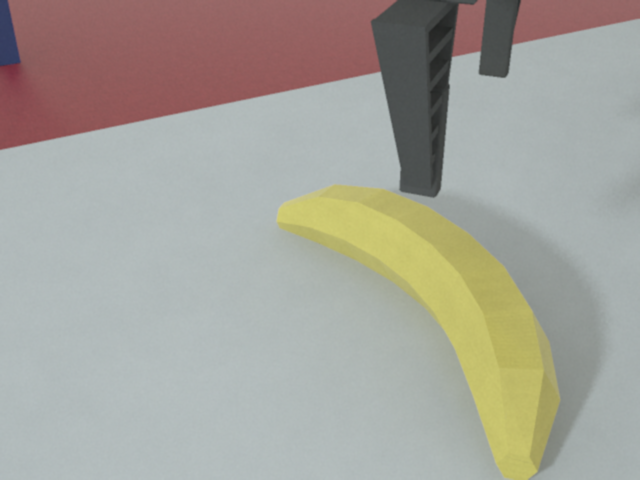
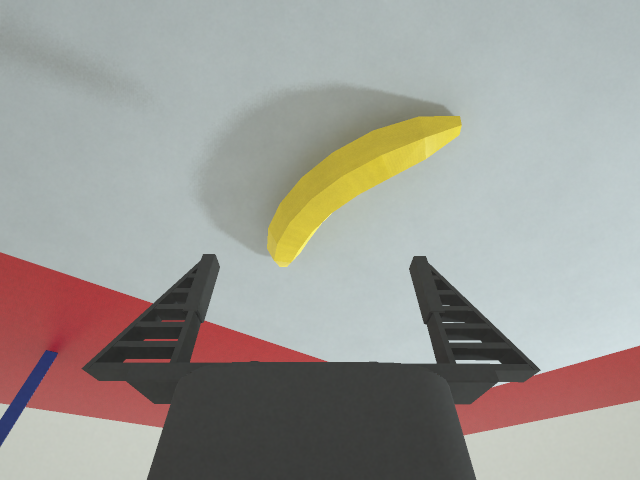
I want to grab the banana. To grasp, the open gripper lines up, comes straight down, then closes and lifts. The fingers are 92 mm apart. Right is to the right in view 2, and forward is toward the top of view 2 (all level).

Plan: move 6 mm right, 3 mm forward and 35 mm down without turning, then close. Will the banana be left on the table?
Yes.

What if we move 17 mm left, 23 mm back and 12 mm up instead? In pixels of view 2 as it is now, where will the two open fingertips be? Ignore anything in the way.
[189, 309] and [372, 310]

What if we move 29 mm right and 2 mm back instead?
[279, 262] and [469, 264]

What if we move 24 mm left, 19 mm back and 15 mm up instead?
[170, 310] and [359, 311]

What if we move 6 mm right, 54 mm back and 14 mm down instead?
[253, 298] and [397, 299]

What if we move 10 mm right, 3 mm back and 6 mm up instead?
[238, 274] and [433, 275]

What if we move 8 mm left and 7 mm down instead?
[205, 249] and [391, 250]

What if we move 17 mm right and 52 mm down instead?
[266, 193] and [419, 195]

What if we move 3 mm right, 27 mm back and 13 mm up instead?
[230, 315] and [409, 316]
